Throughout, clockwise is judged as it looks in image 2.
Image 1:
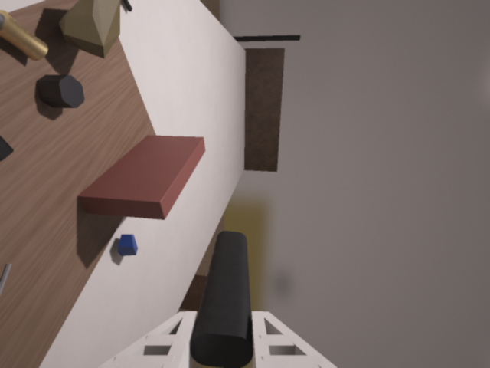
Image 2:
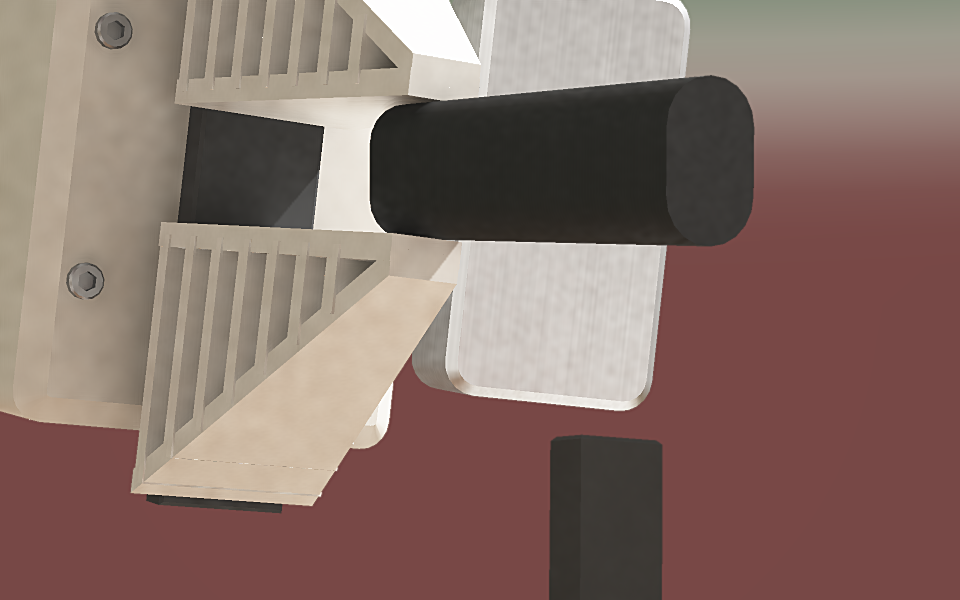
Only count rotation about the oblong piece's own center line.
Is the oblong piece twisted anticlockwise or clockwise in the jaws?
Anticlockwise
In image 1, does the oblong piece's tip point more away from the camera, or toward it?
Away
